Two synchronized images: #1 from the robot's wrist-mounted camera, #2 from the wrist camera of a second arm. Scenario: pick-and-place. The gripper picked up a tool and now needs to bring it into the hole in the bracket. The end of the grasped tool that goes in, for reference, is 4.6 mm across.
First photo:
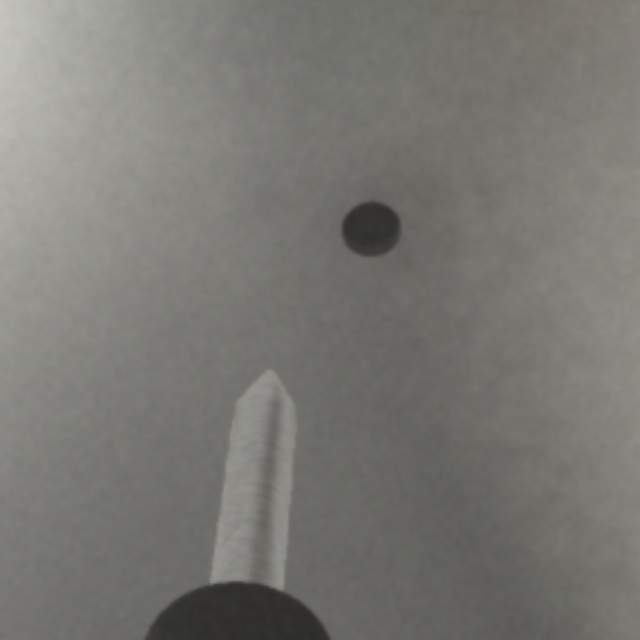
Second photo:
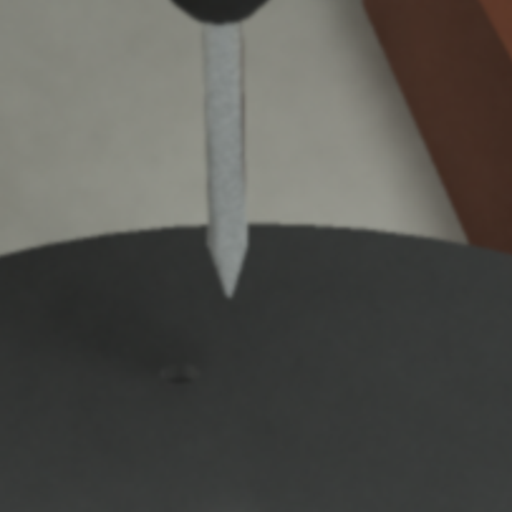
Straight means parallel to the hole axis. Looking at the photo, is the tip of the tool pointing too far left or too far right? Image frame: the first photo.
It's pointing too far right.
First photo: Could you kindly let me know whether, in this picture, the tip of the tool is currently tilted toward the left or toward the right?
The tip is tilted toward the right.
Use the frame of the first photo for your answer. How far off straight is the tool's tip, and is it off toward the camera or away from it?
2°, away from the camera
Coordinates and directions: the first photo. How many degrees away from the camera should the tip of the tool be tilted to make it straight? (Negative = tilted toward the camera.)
-2°
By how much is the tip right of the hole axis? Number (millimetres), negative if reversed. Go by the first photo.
-8.9
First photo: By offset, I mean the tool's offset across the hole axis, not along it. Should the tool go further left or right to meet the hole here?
right
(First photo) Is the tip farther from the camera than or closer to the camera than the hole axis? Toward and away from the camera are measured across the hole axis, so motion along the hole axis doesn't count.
farther
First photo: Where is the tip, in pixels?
[269, 373]
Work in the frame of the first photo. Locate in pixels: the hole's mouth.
[371, 229]
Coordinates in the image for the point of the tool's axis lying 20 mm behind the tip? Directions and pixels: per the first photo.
[255, 504]
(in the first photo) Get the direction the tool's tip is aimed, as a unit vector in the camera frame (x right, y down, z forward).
[-0.01, -0.34, 0.94]
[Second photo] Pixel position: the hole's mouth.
[179, 373]
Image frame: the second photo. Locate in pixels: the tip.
[229, 294]
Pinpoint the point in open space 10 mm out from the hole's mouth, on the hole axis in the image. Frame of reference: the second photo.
[179, 304]
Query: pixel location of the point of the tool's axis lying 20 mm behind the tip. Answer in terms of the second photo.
[225, 147]
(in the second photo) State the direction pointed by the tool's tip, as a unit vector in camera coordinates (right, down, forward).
[0.05, 0.75, 0.66]
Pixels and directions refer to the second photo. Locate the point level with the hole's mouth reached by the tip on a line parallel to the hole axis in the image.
[229, 403]
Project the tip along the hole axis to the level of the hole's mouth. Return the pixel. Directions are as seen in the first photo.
[267, 285]
